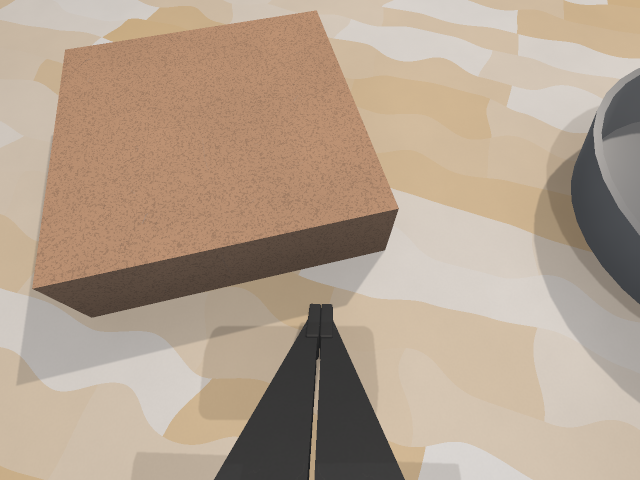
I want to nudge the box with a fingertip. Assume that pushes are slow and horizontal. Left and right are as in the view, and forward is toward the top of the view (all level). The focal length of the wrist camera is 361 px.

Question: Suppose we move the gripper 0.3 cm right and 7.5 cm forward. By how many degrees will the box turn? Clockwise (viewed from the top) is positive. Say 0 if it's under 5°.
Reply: -24
